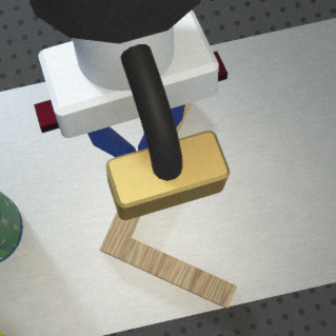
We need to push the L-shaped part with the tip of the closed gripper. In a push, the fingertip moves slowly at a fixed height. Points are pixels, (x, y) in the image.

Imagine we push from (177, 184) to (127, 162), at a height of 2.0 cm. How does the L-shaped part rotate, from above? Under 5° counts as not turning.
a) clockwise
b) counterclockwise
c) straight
b
